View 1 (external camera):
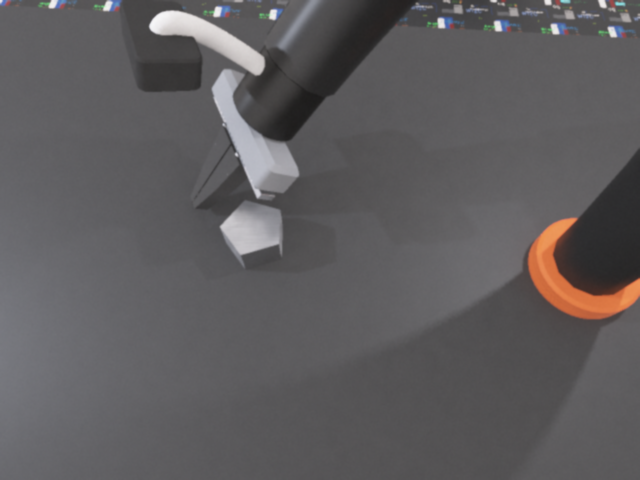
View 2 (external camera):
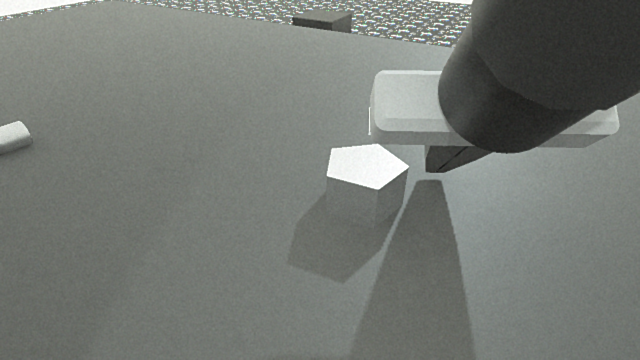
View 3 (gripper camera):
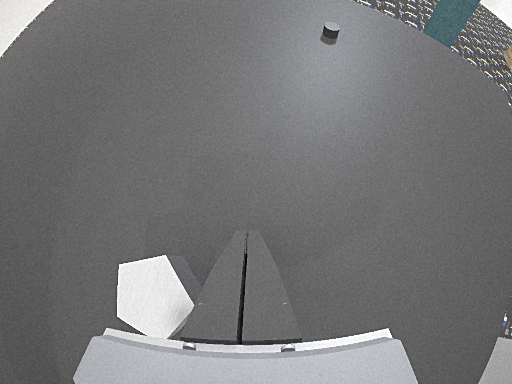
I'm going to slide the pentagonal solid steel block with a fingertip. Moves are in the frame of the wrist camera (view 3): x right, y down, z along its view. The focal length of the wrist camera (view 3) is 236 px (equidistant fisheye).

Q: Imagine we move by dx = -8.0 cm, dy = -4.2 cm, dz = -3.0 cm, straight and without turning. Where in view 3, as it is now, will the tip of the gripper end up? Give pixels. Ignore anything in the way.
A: (110, 169)

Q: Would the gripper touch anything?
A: No.
